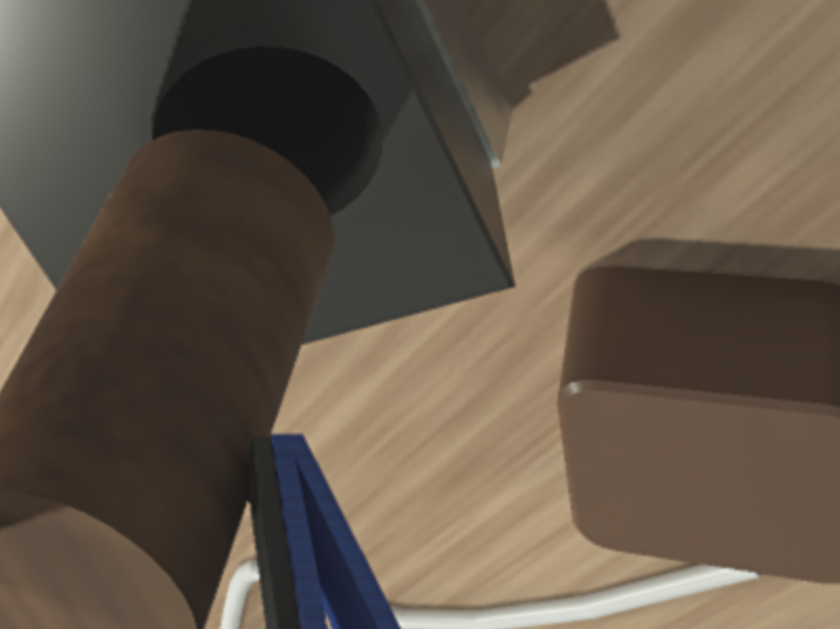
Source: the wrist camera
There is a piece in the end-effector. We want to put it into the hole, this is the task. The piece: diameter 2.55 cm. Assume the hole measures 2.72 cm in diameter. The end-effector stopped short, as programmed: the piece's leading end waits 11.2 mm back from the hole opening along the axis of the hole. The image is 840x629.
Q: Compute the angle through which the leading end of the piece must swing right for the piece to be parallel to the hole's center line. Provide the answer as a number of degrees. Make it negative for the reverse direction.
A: -14

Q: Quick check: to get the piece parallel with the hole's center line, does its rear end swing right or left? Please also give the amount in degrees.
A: Right, 14 deg

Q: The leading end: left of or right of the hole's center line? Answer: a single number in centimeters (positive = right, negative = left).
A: -0.45

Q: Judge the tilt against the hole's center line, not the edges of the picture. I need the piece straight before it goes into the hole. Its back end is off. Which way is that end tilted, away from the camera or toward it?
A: Away from the camera.

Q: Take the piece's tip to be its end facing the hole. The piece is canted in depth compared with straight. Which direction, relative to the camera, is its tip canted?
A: Toward the camera

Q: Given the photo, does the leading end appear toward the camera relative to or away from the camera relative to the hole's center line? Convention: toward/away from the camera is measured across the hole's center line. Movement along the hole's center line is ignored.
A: Away
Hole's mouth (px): (266, 142)
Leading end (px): (223, 220)
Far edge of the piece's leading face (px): (221, 301)
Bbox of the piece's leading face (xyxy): [119, 130, 334, 305]
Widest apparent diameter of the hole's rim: 230 px
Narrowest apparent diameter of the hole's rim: 182 px
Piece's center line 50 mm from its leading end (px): (61, 582)
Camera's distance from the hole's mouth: 16.8 cm
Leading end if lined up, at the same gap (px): (264, 201)
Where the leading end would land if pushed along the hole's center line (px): (227, 161)
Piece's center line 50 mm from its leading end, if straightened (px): (198, 602)
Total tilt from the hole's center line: 14 deg
